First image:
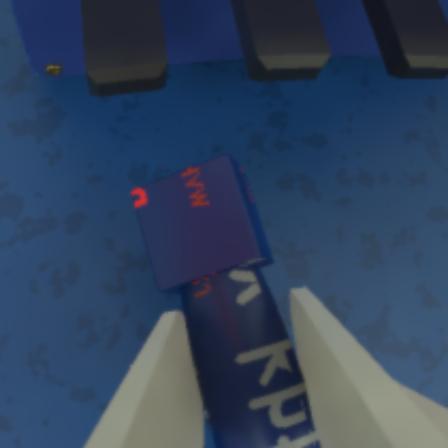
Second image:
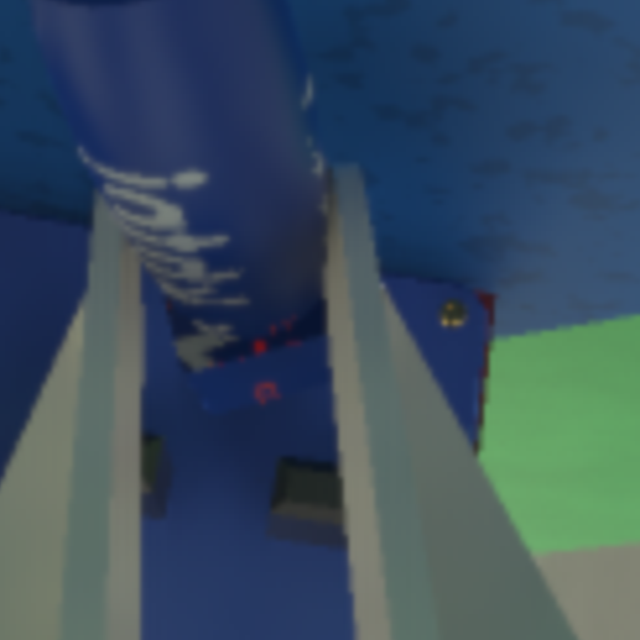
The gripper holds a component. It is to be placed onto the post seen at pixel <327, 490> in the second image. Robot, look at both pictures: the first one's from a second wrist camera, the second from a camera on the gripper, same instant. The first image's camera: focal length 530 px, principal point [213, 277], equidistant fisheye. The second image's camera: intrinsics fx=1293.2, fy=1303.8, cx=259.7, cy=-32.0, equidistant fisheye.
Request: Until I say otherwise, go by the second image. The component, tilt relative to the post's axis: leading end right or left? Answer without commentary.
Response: Right
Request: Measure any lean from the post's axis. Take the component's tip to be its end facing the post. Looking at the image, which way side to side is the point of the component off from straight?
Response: Right
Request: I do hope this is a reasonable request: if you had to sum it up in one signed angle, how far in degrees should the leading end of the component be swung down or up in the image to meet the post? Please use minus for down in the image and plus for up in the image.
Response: +2°
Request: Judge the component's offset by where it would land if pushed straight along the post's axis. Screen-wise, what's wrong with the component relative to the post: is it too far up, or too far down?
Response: It's too far up on the screen.
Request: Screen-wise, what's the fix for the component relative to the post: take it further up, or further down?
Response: Take it further down on the screen.
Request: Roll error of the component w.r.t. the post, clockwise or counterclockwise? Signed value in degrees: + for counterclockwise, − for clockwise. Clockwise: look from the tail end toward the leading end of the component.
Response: 24
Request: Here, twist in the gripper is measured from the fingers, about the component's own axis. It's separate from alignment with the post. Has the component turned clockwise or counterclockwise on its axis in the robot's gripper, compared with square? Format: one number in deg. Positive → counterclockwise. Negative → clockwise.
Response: 12
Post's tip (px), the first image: [128, 87]
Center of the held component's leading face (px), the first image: [189, 180]
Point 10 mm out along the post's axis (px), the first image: [135, 142]
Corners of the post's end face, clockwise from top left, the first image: [97, 84], [159, 76], [158, 90], [99, 97]
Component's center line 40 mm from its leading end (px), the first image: [255, 399]
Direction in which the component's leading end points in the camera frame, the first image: [-0.28, -0.95, 0.13]
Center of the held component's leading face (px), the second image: [272, 343]
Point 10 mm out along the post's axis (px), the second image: [332, 476]
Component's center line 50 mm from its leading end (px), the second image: [210, 161]
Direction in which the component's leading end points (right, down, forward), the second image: [0.11, 0.55, 0.83]
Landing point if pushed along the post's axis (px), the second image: [270, 368]
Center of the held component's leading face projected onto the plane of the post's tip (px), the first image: [179, 120]
